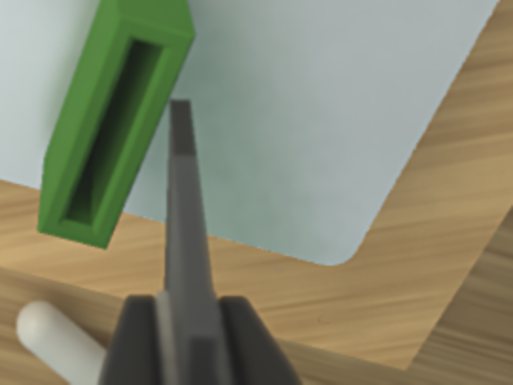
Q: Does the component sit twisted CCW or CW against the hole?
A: It sits twisted 18° CCW.

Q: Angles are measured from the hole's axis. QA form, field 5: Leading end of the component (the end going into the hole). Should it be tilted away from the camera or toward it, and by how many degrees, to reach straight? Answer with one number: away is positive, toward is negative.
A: -7°

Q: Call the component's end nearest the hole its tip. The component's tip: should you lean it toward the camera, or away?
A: toward

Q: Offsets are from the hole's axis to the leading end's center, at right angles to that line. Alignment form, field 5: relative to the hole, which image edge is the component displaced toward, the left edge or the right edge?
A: Right edge

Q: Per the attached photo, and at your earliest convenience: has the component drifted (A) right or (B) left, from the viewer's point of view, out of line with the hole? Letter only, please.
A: A

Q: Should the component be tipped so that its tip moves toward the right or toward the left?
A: Its tip should move toward the left.

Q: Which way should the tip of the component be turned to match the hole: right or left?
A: Left

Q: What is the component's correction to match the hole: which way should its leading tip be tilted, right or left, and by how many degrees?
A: Left, 3 degrees

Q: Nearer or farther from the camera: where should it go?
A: nearer

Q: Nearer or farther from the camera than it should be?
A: farther
